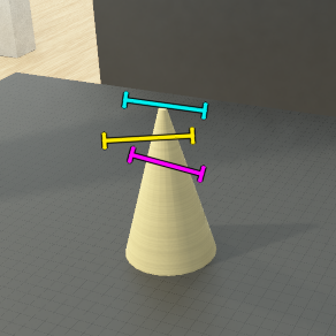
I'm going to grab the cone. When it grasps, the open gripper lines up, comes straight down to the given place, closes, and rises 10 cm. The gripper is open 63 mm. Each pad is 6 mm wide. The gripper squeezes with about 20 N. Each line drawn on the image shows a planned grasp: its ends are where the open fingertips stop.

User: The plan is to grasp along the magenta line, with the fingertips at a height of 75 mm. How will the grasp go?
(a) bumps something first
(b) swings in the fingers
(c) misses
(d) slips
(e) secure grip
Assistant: e
